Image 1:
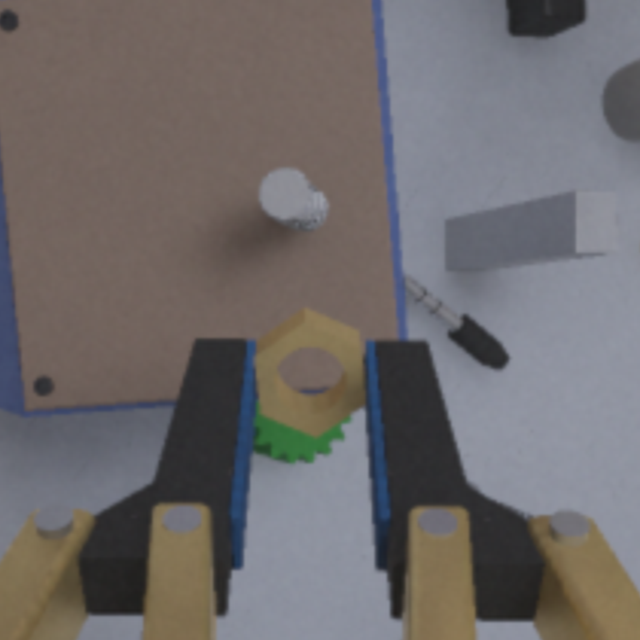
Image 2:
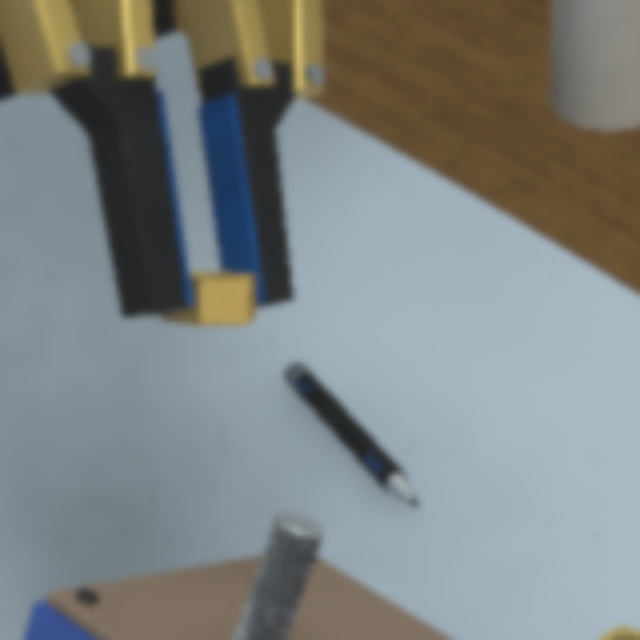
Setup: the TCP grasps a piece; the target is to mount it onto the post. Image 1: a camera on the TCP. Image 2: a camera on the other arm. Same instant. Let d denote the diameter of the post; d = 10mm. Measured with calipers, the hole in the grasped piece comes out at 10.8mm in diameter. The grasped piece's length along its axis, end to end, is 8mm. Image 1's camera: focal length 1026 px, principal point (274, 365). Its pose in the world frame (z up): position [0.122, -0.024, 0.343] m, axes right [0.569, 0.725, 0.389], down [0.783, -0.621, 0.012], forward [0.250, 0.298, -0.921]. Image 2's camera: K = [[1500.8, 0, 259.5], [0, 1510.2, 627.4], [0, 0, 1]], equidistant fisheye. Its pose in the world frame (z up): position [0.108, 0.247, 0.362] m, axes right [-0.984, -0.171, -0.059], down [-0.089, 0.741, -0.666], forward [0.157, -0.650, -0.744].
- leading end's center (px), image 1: (310, 362)
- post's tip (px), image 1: (284, 194)
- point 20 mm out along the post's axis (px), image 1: (267, 181)
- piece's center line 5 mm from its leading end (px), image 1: (310, 373)
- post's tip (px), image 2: (300, 523)
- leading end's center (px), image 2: (209, 320)
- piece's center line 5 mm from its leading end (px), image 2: (209, 294)
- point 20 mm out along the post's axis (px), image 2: (335, 423)
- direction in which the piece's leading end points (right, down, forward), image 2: [-0.04, 0.95, 0.31]
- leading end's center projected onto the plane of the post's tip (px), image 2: (166, 456)
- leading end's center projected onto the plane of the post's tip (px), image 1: (327, 354)
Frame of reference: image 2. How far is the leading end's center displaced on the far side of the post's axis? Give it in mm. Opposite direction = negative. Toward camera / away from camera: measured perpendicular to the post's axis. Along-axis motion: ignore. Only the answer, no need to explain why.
+12.6
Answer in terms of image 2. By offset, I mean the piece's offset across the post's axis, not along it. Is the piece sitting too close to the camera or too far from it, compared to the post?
Too far
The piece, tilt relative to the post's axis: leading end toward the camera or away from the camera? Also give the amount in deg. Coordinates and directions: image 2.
toward, 5°
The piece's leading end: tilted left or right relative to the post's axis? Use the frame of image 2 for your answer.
right
